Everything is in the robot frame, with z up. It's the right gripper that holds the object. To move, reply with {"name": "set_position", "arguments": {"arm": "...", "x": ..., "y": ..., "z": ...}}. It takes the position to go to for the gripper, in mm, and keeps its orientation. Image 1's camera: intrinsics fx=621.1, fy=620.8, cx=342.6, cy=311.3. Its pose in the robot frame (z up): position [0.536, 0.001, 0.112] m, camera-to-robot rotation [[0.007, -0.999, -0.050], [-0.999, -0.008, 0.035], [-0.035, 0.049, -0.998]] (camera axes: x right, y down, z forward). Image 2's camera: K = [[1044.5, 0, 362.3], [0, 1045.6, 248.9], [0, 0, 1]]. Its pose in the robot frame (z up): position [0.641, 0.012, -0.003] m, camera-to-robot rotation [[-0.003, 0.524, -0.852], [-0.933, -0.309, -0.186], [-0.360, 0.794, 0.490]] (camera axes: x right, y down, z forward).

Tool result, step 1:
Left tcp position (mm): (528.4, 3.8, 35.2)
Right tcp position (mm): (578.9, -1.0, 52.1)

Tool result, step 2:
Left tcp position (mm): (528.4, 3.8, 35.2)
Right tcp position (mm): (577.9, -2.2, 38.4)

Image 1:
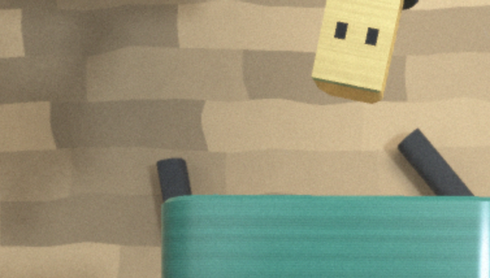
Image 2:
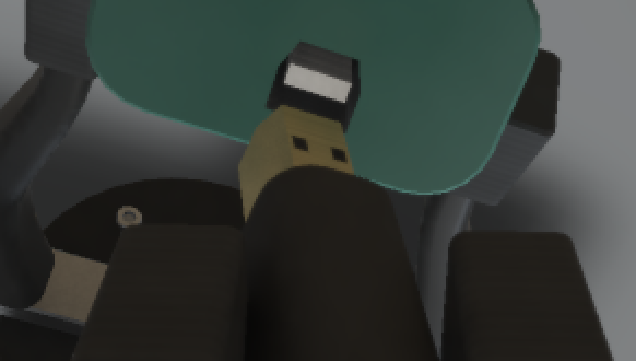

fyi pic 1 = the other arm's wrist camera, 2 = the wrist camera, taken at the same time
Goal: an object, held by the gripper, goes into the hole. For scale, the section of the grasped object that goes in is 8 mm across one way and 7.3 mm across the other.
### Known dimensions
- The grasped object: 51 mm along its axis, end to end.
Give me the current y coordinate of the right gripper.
-2.2
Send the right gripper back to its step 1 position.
{"name": "set_position", "arguments": {"arm": "right", "x": 578.9, "y": -1.0, "z": 52.1}}
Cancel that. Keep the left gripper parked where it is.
{"name": "set_position", "arguments": {"arm": "left", "x": 528.4, "y": 3.8, "z": 35.2}}
